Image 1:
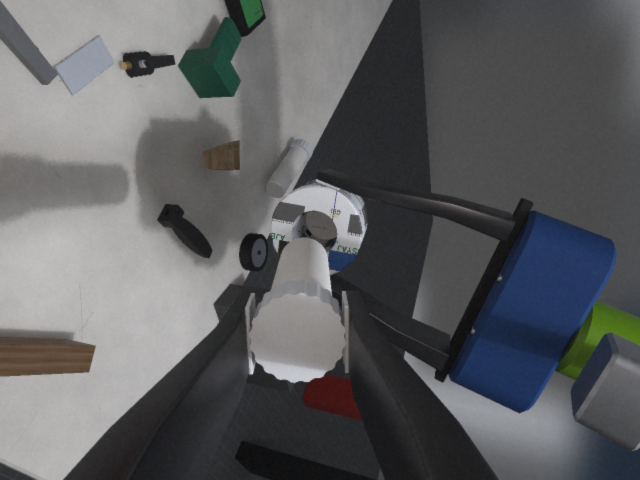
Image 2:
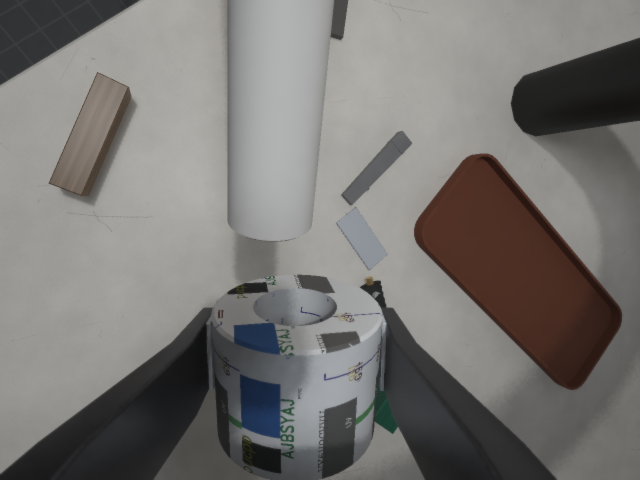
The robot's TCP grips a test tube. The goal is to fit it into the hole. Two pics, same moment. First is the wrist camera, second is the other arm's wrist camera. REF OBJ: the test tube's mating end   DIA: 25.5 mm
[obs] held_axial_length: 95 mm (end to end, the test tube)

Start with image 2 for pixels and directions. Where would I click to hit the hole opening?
[295, 305]
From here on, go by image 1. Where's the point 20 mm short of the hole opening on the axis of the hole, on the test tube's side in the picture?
[307, 241]
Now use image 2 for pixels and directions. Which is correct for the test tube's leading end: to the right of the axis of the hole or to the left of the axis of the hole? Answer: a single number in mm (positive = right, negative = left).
-8.0
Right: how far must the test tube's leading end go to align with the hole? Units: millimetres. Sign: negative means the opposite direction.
8.0
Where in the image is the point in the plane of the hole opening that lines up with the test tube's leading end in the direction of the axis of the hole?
[270, 308]
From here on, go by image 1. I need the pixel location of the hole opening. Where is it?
[314, 233]
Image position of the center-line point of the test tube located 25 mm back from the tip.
[302, 274]
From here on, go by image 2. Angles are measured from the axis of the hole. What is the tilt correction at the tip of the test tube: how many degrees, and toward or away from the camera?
10° toward the camera
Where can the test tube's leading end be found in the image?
[270, 223]
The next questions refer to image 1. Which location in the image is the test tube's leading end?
[304, 260]
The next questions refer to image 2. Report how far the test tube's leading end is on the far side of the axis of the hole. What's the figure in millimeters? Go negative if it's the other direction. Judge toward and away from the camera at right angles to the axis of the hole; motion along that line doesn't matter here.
-2.1
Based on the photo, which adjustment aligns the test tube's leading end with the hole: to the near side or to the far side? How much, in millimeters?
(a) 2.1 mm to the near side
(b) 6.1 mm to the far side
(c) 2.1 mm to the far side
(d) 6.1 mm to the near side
c
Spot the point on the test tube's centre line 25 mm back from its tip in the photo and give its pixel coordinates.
[274, 143]
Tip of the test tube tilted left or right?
Left
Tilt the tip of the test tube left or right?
Right
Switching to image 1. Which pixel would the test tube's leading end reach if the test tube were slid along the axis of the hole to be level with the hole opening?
[314, 247]
